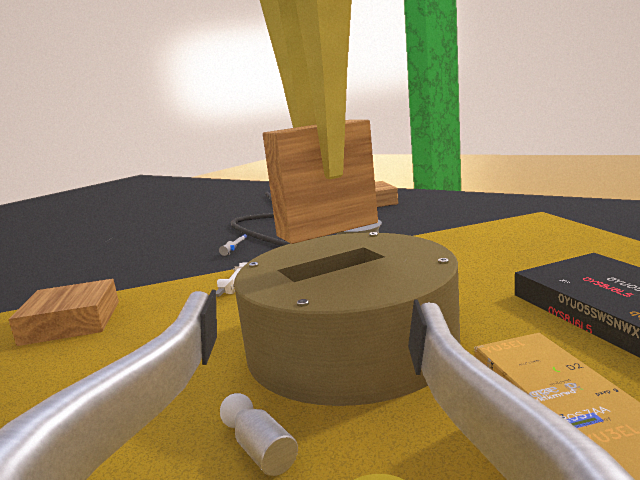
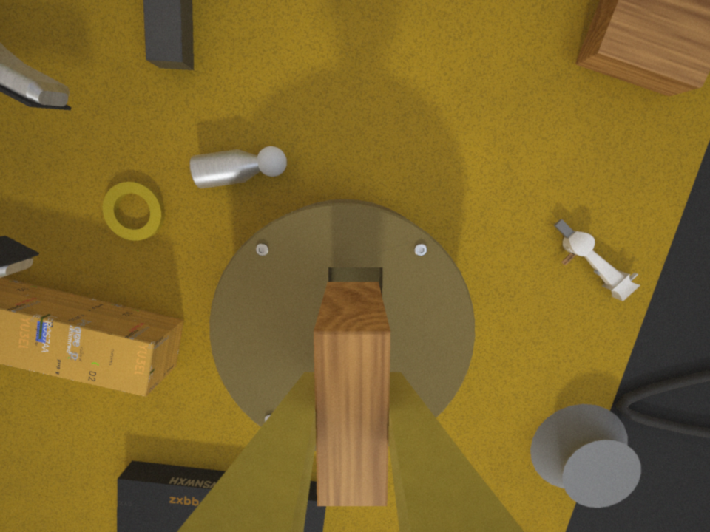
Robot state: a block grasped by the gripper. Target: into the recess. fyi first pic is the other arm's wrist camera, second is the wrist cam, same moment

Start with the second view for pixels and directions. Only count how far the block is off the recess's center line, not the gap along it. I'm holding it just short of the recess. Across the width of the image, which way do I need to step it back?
To the right.
